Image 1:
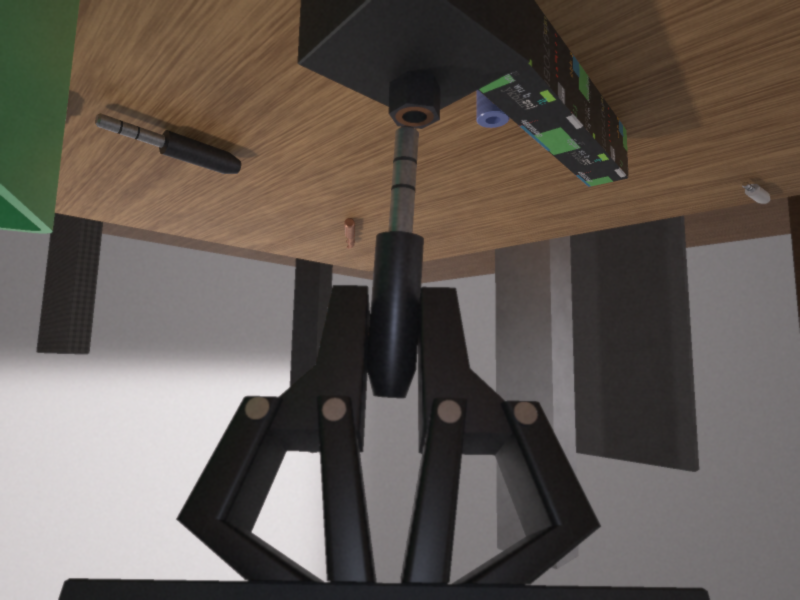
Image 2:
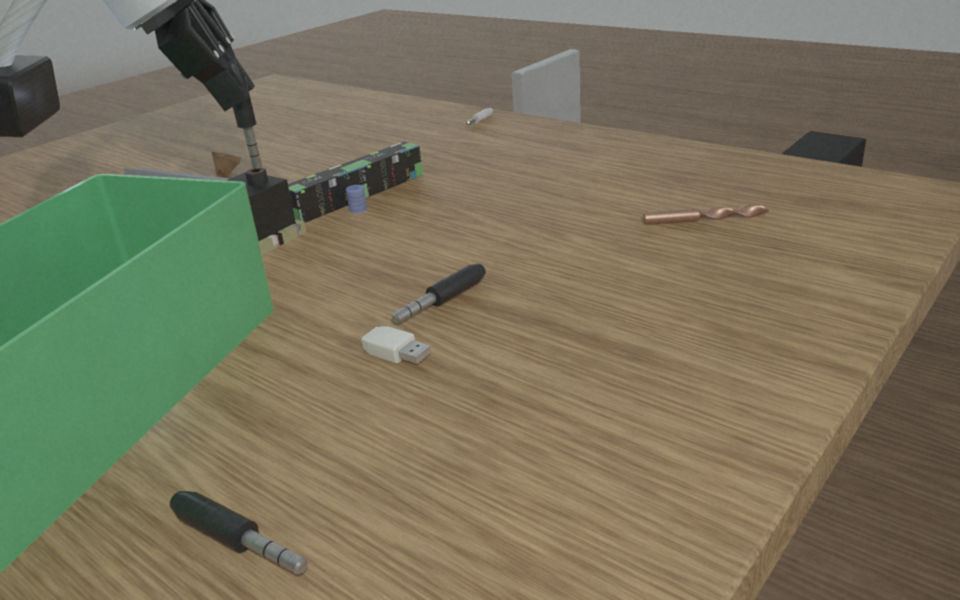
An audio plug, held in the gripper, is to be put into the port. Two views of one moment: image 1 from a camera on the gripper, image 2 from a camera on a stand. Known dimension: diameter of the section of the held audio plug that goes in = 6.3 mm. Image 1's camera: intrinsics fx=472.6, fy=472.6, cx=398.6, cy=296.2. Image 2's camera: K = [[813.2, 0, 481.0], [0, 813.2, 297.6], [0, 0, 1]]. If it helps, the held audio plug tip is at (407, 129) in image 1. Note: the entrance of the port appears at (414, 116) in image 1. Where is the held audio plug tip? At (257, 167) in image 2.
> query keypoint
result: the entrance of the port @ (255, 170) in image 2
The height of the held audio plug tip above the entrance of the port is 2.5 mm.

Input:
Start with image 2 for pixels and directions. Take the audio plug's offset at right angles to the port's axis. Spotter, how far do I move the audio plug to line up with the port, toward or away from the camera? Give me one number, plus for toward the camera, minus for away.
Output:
-2 mm
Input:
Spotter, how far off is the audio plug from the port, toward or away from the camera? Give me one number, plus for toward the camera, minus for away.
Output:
+2 mm
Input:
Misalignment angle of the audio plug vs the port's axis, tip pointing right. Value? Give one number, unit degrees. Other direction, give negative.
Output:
+2
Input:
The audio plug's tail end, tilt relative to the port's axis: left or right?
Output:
left
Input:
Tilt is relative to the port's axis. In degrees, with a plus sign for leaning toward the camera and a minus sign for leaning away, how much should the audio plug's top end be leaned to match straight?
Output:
-2°
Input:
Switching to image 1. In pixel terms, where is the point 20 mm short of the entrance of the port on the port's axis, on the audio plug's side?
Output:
(413, 189)
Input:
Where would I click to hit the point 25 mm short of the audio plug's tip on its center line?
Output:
(401, 219)
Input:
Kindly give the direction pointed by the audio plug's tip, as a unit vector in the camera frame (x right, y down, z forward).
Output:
[0.07, -0.99, 0.15]
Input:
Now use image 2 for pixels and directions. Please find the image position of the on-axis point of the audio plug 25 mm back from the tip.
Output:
(248, 132)
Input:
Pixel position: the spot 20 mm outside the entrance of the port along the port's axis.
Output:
(249, 142)
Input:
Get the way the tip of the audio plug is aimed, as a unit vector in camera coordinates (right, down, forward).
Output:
[0.09, 0.84, 0.53]
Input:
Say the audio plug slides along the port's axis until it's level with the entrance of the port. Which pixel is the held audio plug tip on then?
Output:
(258, 171)
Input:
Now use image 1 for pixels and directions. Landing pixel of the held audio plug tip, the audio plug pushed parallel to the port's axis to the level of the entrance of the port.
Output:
(407, 120)
